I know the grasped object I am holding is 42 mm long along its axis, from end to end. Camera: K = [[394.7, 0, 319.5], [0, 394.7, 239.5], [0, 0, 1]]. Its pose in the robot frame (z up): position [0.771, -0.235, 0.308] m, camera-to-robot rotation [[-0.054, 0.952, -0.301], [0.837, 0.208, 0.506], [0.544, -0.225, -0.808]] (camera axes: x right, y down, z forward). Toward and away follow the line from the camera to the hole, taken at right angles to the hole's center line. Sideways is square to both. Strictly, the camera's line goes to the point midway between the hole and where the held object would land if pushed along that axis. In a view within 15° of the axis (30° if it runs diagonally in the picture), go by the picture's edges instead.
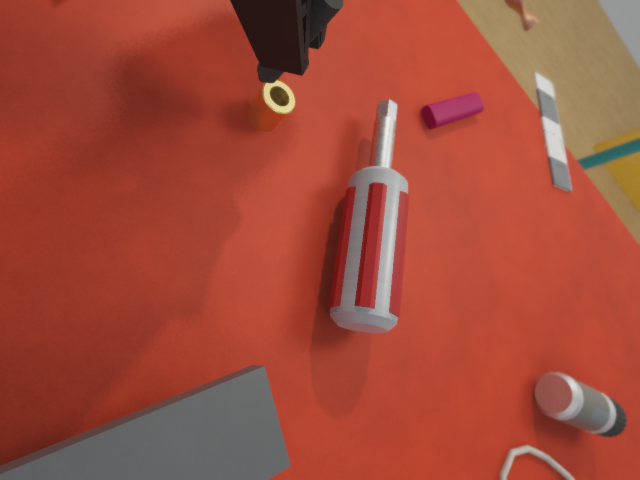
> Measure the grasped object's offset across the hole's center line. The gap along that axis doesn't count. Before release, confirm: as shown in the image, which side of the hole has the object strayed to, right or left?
Left

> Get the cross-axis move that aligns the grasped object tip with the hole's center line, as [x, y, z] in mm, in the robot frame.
[0.8, 8.9, 0.0]

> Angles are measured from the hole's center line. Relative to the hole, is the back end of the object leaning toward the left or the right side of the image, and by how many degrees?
Toward the right side, 2 degrees

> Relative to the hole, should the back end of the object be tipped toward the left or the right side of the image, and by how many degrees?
Toward the left side, 2 degrees

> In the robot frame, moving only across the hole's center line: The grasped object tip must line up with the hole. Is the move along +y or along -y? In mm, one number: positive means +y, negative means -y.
8.9

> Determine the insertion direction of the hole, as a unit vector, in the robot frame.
[0.00, 0.00, -1.00]

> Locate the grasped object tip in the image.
(261, 80)

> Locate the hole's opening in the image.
(279, 96)

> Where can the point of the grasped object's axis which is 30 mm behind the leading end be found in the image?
(307, 24)

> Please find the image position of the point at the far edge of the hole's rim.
(284, 89)

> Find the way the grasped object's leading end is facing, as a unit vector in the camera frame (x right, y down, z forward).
[-0.57, 0.21, 0.80]

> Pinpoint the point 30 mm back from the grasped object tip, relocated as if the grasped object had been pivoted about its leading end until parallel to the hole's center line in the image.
(305, 22)

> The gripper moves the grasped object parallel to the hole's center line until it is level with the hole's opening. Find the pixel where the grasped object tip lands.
(257, 84)

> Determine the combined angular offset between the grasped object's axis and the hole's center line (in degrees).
2°
